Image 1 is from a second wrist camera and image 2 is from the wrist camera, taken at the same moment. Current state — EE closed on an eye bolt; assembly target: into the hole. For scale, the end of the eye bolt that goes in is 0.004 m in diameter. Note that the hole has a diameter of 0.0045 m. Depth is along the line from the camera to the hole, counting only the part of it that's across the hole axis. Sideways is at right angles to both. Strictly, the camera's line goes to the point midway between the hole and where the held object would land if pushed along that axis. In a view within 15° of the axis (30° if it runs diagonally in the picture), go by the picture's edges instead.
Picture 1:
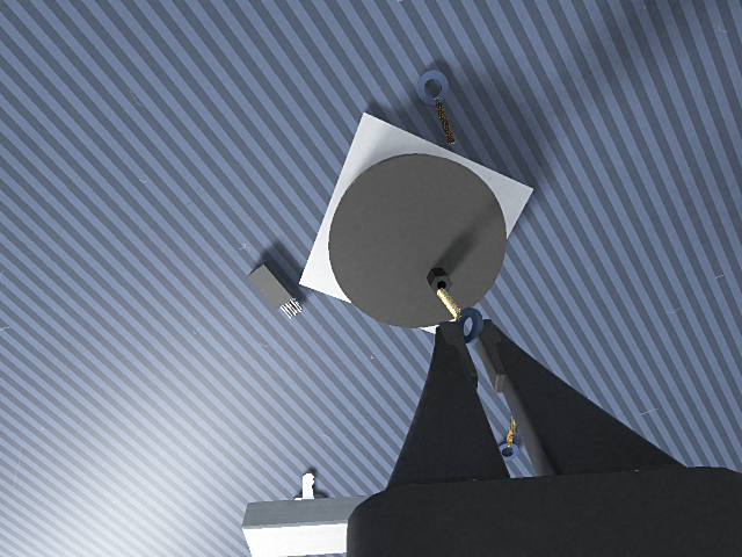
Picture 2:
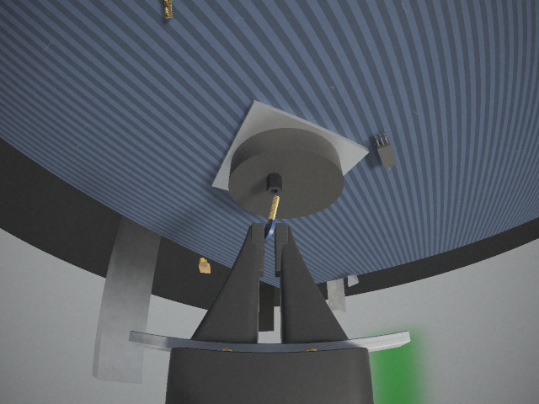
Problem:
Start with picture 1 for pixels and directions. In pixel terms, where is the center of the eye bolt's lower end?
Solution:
[440, 291]
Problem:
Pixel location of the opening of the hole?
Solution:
[441, 285]
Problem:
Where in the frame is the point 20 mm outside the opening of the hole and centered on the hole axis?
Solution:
[450, 302]
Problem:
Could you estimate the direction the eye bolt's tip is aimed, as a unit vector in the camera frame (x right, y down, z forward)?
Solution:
[-0.23, -0.44, 0.87]
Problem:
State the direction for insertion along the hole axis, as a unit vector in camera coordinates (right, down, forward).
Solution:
[-0.03, -0.32, 0.95]
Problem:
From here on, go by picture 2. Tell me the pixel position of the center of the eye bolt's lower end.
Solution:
[276, 197]
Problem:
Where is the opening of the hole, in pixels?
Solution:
[274, 191]
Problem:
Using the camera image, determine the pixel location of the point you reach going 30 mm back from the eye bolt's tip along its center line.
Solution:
[267, 234]
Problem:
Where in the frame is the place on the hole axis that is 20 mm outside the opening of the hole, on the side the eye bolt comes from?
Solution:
[274, 216]
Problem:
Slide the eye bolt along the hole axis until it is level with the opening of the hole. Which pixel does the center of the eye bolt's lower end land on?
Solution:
[276, 190]
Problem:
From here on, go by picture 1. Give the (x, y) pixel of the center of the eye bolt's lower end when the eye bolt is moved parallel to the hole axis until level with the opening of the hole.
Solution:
[438, 287]
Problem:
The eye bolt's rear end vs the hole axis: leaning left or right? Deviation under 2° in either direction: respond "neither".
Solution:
right
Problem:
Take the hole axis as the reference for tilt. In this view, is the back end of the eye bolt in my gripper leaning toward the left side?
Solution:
No
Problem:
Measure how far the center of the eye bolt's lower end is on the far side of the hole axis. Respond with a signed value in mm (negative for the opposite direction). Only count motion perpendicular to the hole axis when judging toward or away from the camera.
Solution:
0
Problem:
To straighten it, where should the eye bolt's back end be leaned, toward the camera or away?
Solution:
It should be leaned toward the camera.
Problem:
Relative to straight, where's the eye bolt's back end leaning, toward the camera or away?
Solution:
It's leaning away from the camera.
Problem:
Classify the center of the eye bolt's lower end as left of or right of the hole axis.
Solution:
left
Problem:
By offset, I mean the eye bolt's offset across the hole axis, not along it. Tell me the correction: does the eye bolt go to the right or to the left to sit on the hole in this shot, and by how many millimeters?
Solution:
To the right, 2 millimeters
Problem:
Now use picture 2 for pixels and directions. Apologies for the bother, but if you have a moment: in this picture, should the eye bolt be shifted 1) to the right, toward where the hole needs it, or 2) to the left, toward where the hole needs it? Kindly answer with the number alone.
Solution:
2
